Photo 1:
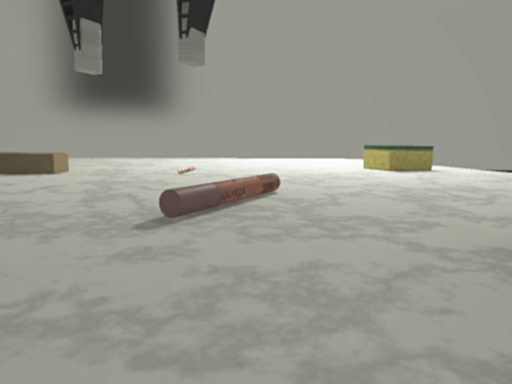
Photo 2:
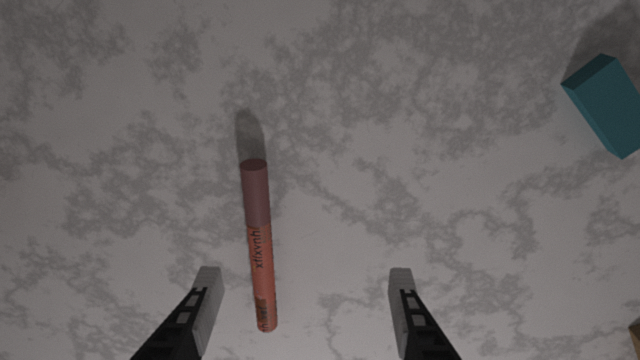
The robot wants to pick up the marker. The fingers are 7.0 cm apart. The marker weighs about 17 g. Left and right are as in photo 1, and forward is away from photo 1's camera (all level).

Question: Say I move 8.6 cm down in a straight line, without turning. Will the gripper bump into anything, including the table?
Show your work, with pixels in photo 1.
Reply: Path of the gripper's tip: (136, 68) to (139, 210)
Height above the table: 8.6 cm to -0.1 cm
After 7.0 cm, a finger hits the marker at (193, 186).
Answer: Yes
